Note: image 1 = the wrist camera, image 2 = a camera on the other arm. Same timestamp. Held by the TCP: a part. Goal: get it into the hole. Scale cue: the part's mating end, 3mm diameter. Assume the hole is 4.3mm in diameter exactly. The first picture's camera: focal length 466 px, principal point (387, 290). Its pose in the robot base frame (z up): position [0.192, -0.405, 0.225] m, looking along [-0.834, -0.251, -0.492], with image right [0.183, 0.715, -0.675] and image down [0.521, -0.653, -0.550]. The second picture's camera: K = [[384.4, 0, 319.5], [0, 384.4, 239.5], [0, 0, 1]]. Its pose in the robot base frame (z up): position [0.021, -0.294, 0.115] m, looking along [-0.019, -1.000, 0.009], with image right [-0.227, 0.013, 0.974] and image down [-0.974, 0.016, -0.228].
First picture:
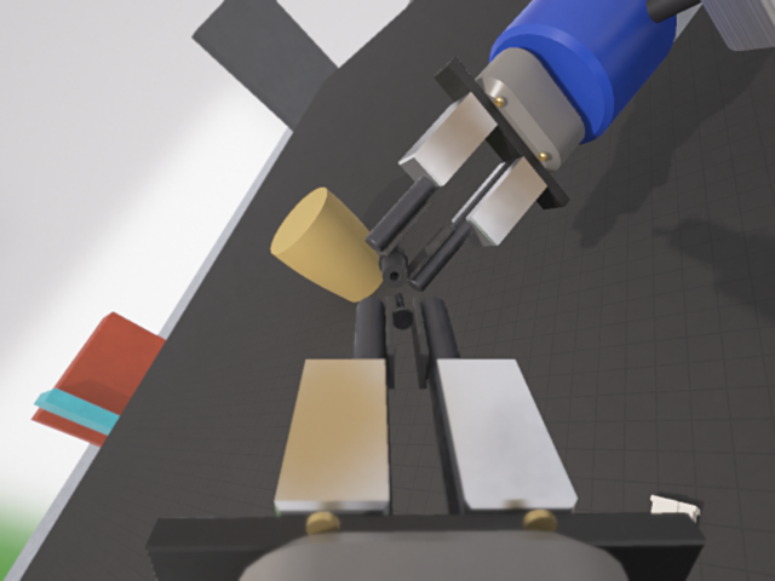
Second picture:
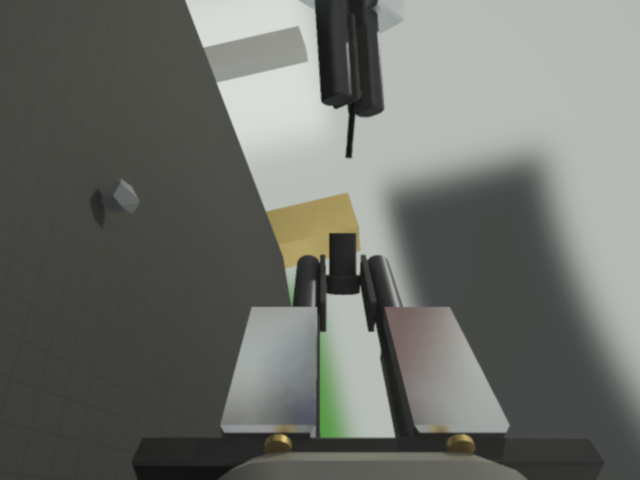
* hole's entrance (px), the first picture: (394, 276)
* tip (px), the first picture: (398, 296)
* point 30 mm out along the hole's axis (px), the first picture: (398, 304)
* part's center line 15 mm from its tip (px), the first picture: (400, 309)
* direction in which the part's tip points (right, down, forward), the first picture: [-0.03, -0.28, 0.96]
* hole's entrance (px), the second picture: (342, 233)
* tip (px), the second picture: (348, 158)
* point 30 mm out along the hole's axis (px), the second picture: (342, 158)
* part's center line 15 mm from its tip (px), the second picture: (351, 119)
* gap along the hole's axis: 30 mm
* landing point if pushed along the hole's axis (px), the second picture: (348, 233)
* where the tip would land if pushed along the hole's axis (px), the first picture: (395, 269)
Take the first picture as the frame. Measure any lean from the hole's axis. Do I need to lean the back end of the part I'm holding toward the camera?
No.
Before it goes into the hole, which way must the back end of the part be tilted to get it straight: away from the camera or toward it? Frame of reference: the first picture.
The back end must be tilted 5.9° away from the camera.
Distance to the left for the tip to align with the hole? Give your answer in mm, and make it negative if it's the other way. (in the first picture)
1
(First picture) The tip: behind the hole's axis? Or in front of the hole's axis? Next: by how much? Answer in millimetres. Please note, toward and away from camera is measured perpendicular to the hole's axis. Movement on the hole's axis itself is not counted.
3 mm in front
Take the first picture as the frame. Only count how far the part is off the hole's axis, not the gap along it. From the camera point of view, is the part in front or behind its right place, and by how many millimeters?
In front, 3 mm
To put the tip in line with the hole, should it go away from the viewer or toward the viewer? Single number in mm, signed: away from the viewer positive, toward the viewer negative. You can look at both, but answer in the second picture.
2
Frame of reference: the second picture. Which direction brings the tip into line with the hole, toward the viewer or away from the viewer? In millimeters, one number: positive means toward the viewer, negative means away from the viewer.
-2
